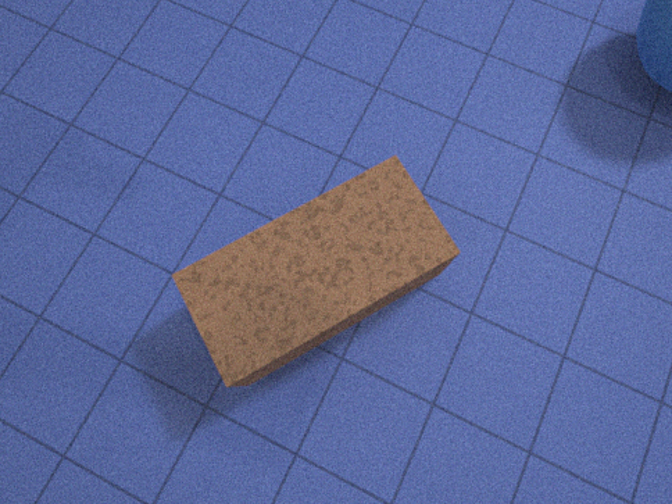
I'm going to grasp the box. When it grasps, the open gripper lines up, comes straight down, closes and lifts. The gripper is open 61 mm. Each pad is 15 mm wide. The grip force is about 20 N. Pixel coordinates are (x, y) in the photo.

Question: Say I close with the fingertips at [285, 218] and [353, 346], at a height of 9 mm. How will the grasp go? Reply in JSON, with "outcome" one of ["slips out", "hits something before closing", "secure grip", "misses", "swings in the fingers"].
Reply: {"outcome": "secure grip"}
